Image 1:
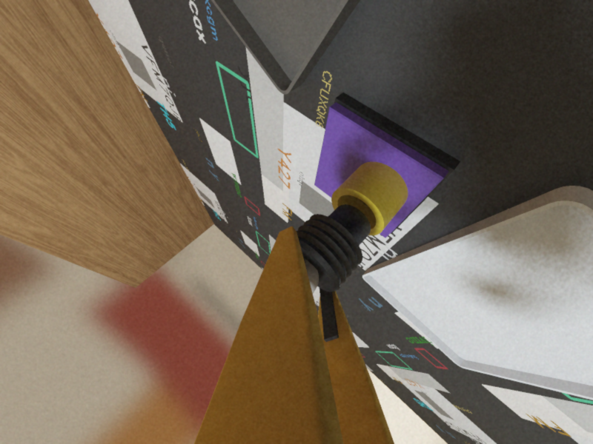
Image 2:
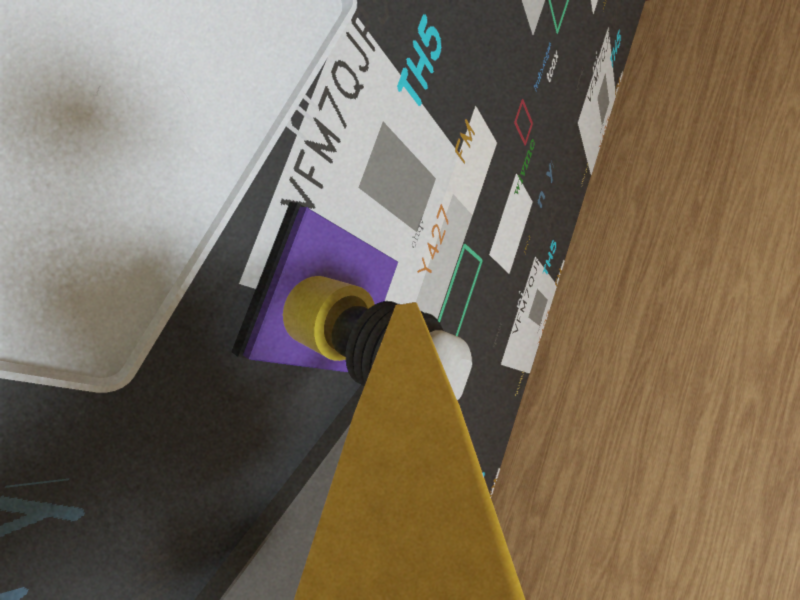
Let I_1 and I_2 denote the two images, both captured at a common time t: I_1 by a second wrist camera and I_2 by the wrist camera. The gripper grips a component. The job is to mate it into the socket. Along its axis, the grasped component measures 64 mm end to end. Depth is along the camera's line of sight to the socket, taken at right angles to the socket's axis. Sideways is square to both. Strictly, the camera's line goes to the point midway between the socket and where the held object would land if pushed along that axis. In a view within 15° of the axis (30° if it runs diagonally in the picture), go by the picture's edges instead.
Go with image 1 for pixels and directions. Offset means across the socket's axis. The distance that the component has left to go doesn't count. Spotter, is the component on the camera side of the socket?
Yes

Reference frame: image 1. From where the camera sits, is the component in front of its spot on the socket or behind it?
in front

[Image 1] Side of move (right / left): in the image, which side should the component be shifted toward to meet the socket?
Left

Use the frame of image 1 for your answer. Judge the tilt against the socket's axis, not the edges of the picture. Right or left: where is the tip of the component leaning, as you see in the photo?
right
